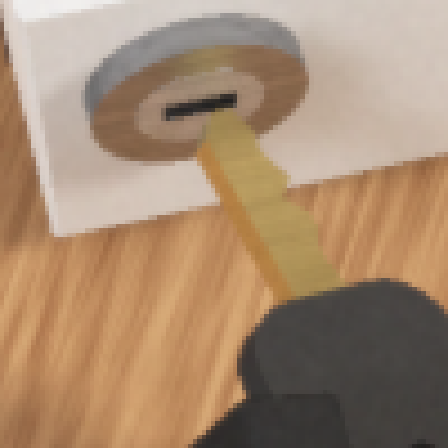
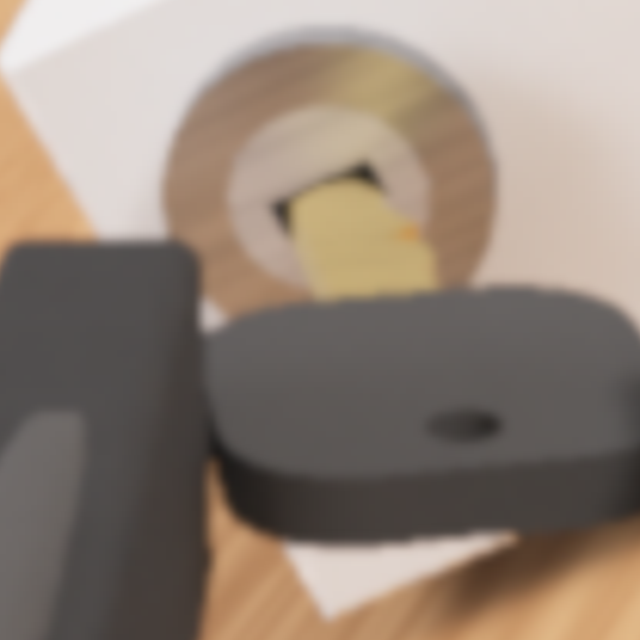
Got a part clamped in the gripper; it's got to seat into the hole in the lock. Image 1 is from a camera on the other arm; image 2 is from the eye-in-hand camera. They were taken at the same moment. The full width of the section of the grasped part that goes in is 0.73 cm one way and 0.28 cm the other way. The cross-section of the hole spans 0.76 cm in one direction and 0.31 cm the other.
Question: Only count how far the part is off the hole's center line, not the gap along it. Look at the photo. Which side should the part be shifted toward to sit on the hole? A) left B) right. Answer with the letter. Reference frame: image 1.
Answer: A

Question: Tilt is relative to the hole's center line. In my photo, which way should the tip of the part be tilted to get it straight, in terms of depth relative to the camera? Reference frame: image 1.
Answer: Away from the camera

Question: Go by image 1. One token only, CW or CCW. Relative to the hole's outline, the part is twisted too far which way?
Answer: CW

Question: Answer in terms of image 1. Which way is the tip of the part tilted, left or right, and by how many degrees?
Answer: Left, 13.1 degrees

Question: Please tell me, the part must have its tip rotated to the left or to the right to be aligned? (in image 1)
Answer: To the right.
